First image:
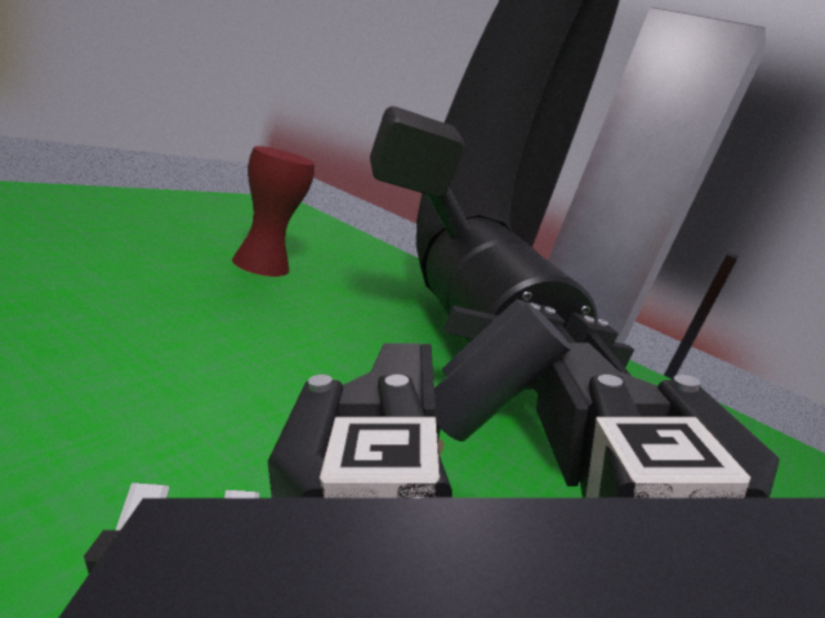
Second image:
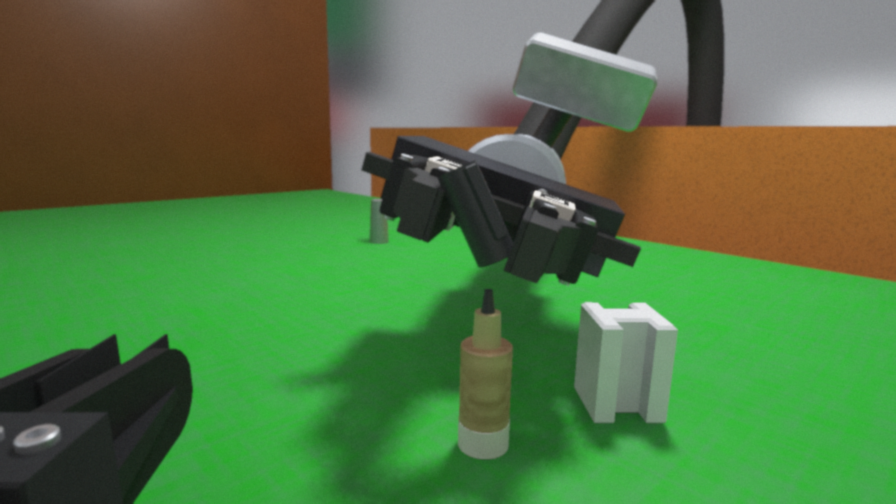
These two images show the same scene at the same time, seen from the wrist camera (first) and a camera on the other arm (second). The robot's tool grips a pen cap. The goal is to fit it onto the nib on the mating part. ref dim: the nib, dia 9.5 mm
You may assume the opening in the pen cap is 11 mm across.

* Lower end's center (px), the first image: [445, 418]
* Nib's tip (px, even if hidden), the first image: [437, 418]
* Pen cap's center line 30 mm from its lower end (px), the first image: [537, 336]
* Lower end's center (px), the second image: [497, 258]
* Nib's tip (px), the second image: [488, 290]
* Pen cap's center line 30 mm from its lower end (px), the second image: [460, 178]
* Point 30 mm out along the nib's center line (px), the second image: [492, 197]
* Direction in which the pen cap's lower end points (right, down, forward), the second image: [0.42, 0.90, 0.10]
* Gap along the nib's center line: 7.7 mm
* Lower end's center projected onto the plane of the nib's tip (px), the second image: [496, 280]
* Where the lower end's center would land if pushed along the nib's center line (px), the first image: [435, 443]

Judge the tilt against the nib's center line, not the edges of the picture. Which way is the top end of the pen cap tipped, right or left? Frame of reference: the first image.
It's tipped right.

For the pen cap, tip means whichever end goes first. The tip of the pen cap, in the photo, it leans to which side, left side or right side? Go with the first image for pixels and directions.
left

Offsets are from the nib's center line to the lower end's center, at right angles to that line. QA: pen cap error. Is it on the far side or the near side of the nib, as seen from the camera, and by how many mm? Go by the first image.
Near side, 12.0 mm

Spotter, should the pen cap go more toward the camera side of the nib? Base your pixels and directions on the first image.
No
